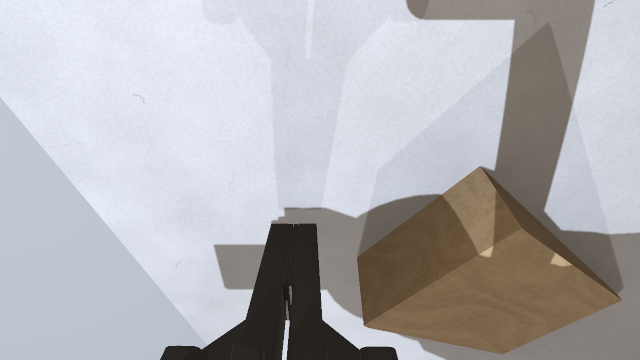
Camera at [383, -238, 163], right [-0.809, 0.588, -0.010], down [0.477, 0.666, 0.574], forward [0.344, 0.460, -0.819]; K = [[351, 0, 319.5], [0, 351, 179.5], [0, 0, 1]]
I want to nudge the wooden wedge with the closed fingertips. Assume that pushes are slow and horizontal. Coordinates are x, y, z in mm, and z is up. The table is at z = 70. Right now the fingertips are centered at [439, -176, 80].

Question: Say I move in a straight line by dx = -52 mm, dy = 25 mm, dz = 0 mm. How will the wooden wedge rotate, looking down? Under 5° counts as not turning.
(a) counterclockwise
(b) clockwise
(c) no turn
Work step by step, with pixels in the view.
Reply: The push goes from [295, 241] to [473, 219].
In the view, it goes mostly right.
The center of mass is at [481, 282].
The push's line passes above the center of mass.
Pushing right, above the center of mass, turns it clockwise.
Answer: b

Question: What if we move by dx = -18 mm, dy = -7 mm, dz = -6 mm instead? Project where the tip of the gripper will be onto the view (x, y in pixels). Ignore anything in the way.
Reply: [327, 189]

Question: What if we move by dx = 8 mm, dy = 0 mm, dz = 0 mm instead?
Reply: [275, 251]
